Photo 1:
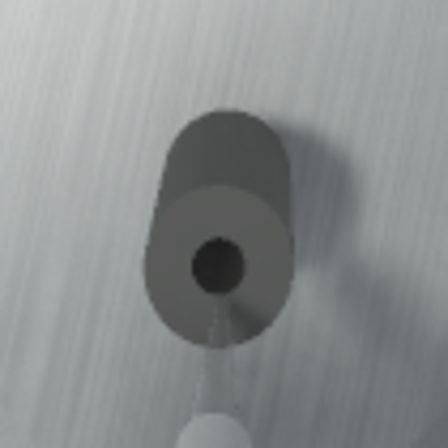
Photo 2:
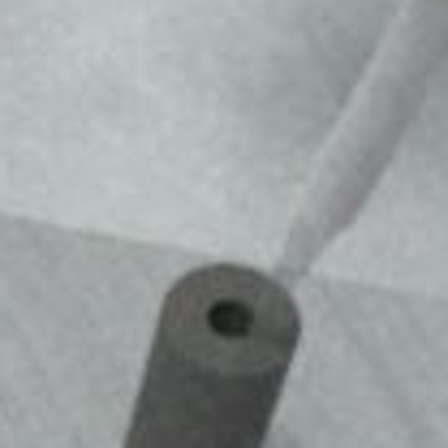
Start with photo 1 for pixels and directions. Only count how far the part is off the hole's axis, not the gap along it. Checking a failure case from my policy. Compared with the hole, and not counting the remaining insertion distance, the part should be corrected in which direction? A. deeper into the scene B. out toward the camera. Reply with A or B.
B
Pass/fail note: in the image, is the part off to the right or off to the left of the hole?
Off to the right
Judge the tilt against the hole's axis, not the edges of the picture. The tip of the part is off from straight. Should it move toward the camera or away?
away
